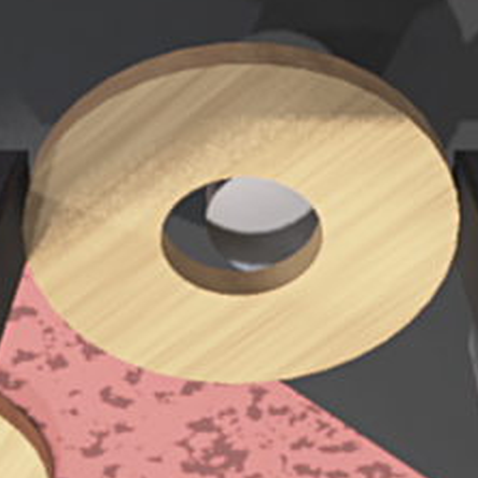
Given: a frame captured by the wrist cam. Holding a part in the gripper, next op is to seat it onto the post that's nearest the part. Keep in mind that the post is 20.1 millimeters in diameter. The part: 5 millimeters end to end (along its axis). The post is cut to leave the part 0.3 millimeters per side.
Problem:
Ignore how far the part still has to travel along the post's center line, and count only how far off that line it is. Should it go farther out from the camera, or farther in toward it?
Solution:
Farther out from the camera, 8.5 mm.
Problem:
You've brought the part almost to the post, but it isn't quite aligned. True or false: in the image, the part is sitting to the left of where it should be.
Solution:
True
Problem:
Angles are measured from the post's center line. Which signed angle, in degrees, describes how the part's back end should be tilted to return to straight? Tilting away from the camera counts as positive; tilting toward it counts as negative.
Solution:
-3°
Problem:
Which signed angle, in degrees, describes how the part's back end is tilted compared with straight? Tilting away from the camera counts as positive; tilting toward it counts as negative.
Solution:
+3°
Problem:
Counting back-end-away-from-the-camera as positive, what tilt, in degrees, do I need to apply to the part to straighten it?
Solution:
-3 degrees
